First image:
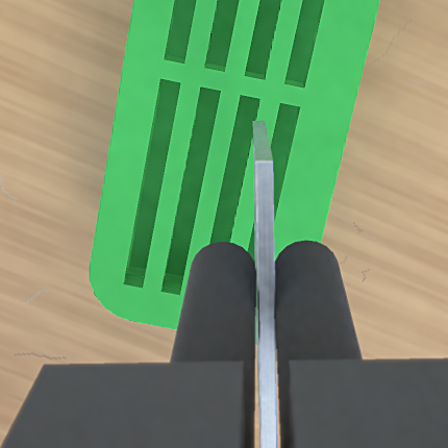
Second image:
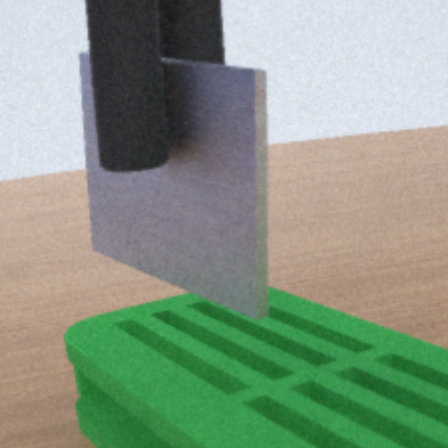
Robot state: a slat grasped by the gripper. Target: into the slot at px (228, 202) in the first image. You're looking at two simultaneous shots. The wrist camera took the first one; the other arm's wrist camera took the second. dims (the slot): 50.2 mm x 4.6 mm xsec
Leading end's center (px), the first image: [260, 235]
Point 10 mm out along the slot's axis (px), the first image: [226, 220]
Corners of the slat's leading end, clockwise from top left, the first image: [252, 120], [265, 120], [268, 347], [256, 348]
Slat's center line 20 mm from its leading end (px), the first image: [263, 270]
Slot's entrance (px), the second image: [213, 340]
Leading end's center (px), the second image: [170, 280]
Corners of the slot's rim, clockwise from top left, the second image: [149, 314], [168, 309], [296, 373], [273, 380]
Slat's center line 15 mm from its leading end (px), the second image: [166, 202]
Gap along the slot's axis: 0.0137 m
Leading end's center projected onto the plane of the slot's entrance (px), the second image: [178, 349]
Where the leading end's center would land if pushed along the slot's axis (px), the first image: [261, 208]
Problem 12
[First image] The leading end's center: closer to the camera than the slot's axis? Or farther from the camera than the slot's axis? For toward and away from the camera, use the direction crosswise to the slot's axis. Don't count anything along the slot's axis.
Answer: Farther
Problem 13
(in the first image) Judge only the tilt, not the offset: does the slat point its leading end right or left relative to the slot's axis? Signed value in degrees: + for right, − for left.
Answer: -1.1
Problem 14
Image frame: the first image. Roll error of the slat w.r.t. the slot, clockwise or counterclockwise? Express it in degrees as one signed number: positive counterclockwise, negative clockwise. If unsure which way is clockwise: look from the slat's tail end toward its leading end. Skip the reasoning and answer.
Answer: 12.6
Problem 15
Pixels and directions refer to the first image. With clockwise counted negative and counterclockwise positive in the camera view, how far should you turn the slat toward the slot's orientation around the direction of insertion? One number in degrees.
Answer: -12.6°
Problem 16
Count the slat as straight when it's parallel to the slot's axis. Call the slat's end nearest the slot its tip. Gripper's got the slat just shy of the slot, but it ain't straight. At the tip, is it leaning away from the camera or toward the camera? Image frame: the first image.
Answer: Away
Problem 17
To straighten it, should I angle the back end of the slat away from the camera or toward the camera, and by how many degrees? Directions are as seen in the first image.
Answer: Away from the camera, 8.1 degrees
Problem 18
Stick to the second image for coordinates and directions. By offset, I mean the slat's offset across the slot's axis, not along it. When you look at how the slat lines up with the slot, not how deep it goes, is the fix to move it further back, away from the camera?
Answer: Yes
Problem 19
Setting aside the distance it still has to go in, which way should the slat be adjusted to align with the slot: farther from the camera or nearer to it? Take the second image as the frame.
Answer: Farther
